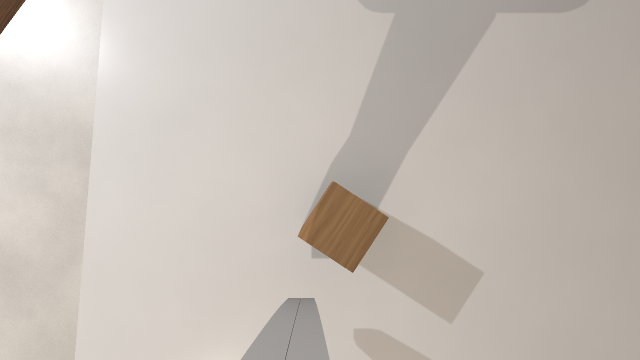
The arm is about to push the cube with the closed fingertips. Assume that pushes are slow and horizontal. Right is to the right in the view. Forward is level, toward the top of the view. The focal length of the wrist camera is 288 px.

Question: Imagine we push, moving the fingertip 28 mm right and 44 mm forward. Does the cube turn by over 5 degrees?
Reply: Yes.

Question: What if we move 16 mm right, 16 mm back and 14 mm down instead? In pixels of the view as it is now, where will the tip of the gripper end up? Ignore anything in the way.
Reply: [330, 322]

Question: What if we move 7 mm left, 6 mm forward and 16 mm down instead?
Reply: [290, 283]

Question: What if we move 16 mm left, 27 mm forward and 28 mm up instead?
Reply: [261, 268]
